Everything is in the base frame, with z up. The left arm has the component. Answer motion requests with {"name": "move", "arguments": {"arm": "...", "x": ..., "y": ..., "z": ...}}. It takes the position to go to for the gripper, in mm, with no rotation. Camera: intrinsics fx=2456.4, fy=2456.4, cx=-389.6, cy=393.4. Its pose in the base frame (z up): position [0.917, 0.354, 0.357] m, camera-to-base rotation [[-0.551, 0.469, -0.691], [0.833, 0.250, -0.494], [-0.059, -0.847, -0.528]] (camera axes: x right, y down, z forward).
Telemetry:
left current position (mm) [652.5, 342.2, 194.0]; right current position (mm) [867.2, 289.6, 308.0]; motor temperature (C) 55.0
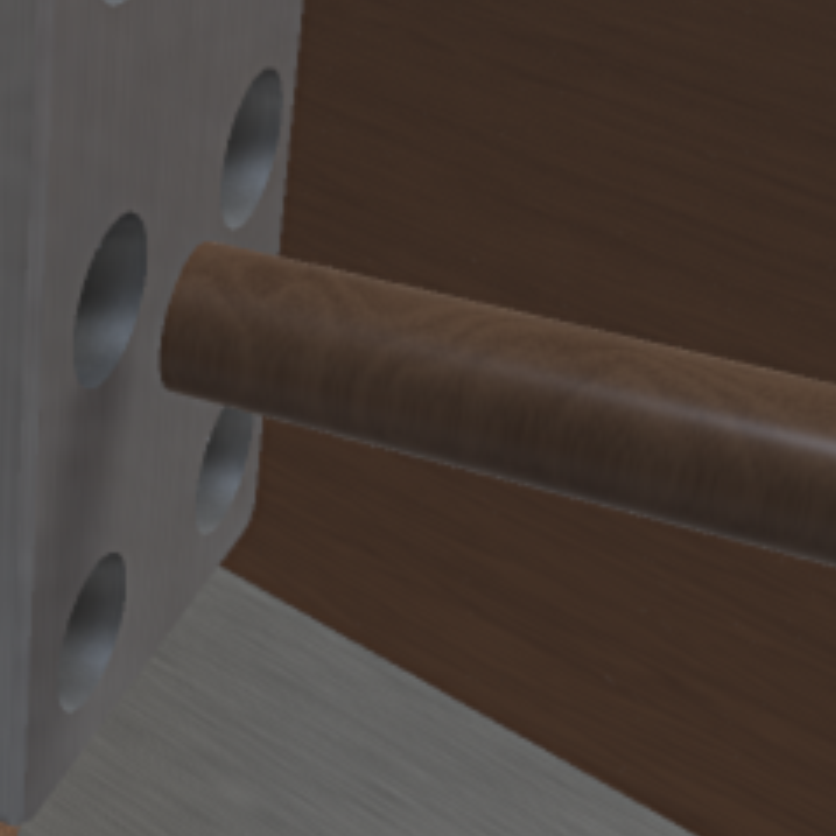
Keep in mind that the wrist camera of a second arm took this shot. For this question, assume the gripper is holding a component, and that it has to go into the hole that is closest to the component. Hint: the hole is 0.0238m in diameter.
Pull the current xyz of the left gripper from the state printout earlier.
[652.5, 342.2, 194.0]
